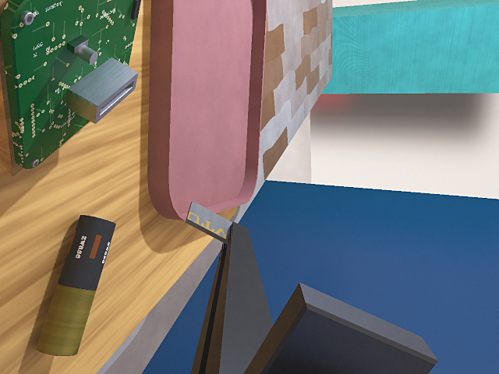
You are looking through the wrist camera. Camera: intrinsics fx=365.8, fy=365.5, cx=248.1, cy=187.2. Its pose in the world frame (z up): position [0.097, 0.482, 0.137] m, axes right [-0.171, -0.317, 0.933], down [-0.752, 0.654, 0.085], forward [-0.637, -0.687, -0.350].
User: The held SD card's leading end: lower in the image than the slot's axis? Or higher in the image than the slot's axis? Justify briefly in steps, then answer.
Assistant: Leading end at (188, 210), slot at (117, 97)
Gap along the axis ≈ 52.8 mm
Pushed straight in, it lands at (90, 155)
Its miss has a component of 64.0 px down in the image
Scale that way ≈ 2.17 px/mm
Offset = 64.0 / 2.17 = 29.5 mm
Answer: lower
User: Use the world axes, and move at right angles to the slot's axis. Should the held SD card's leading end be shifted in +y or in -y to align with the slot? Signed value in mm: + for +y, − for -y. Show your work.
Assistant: Move down in the image ≈ -29.4 mm, along [-0.53, 0.76, -0.37]
Move away from the camera ≈ -9.0 mm, along [-0.62, -0.65, -0.43]
y: -29.4 × 0.76 + -9.0 × -0.65 = -16.5 mm
Answer: -16.5
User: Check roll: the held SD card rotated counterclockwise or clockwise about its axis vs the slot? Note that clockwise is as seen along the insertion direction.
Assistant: clockwise
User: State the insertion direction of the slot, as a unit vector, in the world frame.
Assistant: [0.57, 0.00, -0.82]
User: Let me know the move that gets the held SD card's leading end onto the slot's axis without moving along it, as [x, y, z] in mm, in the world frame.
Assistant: [21.3, -16.5, 14.8]
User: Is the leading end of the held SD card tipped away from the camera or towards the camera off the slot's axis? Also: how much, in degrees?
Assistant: towards, 7°
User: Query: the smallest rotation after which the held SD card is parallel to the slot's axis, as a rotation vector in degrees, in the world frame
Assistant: [-4, 5, -3]
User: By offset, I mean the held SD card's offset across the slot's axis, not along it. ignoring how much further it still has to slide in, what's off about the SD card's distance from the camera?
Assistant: it's too far
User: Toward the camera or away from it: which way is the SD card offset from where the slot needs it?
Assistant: Away
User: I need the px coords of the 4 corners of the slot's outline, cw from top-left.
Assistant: (101, 108), (133, 81), (132, 87), (100, 114)
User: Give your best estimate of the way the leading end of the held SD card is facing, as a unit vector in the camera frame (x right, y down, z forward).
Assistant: [-0.85, -0.49, -0.20]
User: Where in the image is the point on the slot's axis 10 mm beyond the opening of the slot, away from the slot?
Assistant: (137, 108)
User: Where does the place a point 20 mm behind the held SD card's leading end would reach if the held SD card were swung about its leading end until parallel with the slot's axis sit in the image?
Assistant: (224, 231)
